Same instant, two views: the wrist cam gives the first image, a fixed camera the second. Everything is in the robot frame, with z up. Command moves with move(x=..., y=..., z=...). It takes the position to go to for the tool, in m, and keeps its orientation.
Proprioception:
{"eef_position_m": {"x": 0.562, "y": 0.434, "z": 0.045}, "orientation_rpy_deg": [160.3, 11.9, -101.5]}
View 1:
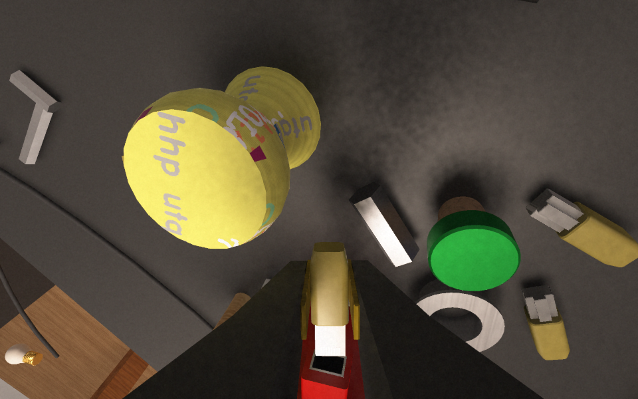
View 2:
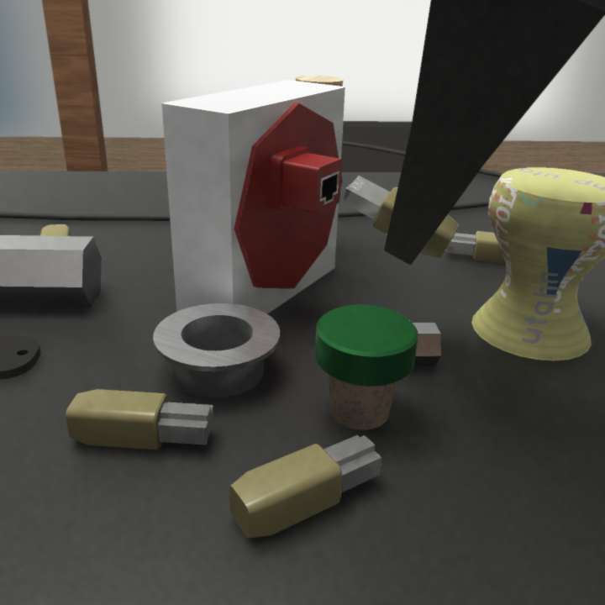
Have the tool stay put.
move(x=0.562, y=0.434, z=0.045)
